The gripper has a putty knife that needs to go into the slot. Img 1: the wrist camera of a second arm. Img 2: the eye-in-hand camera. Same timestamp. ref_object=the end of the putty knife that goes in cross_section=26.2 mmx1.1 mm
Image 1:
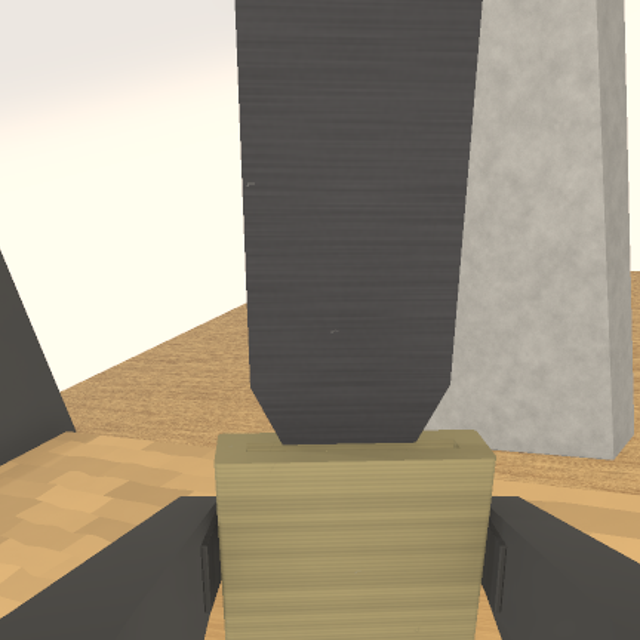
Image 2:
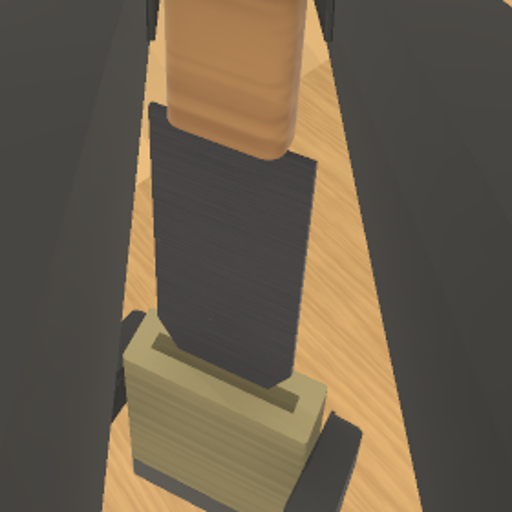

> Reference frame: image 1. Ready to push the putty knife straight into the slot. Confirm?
Yes. It's lined up and straight, so slide it straight in.
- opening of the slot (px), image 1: [352, 445]
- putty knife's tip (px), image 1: [349, 443]
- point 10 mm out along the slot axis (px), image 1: [354, 372]
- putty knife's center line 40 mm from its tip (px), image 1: [357, 101]
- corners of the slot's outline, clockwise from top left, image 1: [246, 443], [454, 439], [460, 448], [246, 452]
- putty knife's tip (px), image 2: [223, 367]
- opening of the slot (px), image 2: [223, 371]
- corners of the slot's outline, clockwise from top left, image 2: [159, 332], [300, 396], [293, 413], [150, 347]
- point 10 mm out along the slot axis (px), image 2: [224, 341]
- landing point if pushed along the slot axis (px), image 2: [223, 367]
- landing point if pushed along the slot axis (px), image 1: [349, 444]
